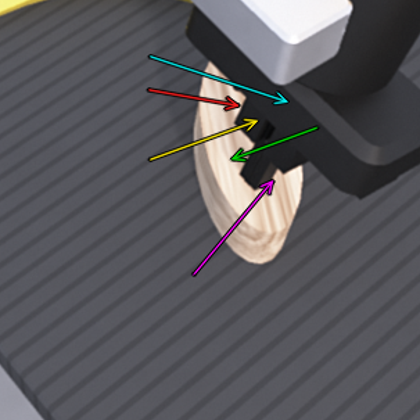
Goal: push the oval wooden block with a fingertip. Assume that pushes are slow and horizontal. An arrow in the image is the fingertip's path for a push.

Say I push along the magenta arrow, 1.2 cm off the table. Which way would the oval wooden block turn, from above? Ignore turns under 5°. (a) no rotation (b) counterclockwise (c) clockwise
b
